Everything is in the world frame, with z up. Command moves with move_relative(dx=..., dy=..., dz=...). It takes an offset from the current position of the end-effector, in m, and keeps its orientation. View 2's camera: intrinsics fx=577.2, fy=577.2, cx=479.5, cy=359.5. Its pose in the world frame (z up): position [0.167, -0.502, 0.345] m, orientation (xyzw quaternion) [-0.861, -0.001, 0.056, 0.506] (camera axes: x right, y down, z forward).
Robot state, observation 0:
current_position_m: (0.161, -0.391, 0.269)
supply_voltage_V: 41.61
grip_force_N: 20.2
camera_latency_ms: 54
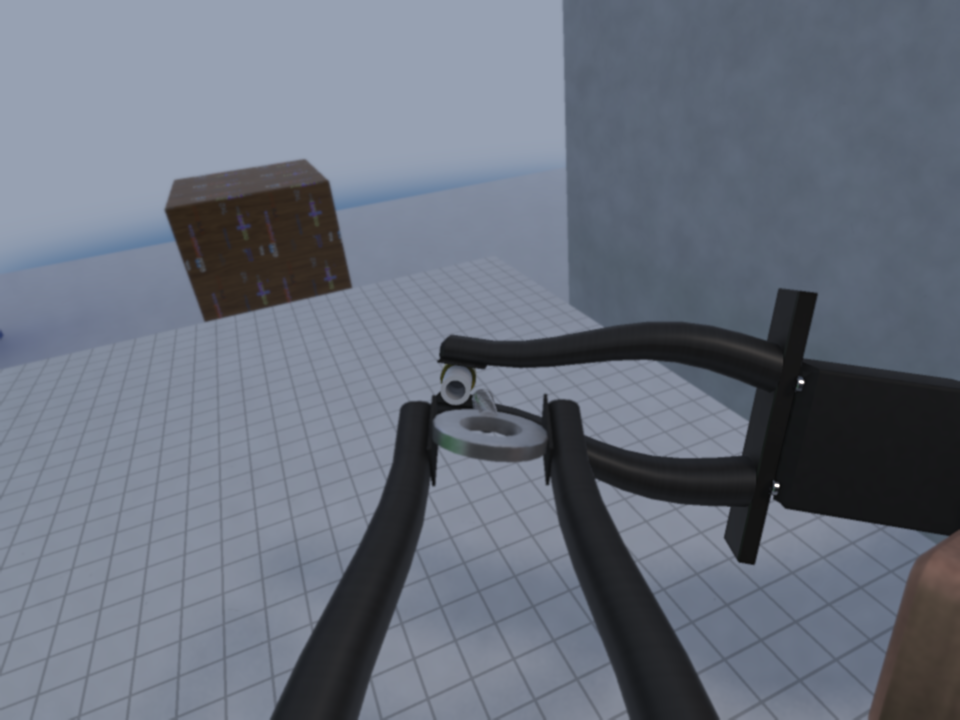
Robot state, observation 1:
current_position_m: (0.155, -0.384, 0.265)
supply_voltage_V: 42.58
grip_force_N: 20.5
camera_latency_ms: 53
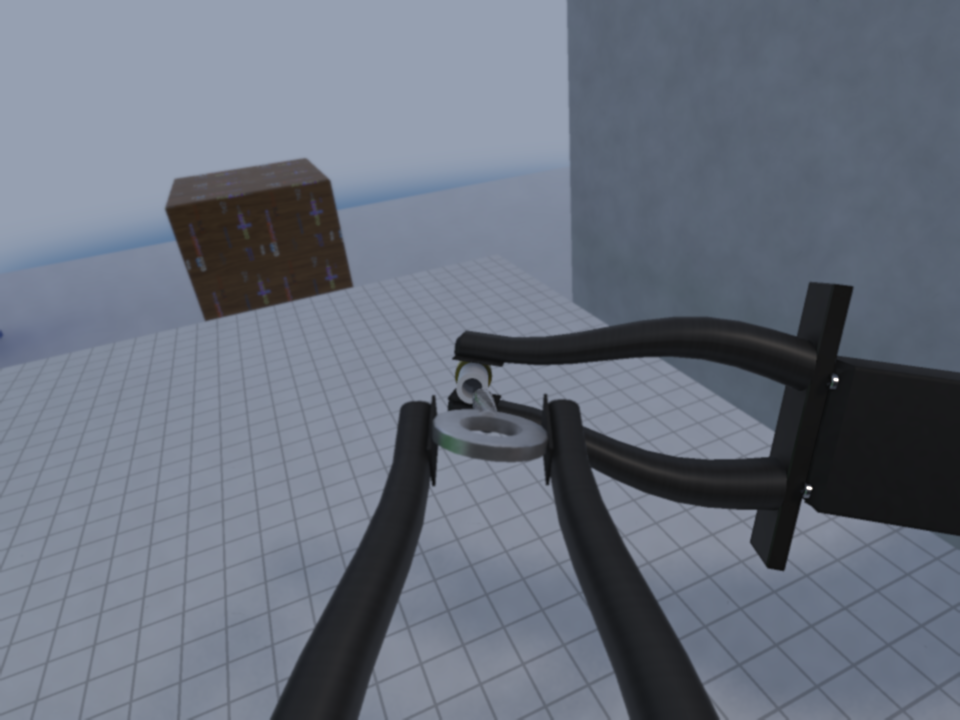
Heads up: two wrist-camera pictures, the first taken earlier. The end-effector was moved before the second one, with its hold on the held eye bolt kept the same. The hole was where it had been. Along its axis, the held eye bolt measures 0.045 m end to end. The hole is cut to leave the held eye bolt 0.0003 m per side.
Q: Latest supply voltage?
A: 42.58 V

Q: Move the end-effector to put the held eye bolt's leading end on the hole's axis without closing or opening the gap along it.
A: move_relative(dx=-0.003, dy=0.000, dz=-0.001)

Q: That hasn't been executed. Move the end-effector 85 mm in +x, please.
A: move_relative(dx=0.085, dy=0.000, dz=0.000)
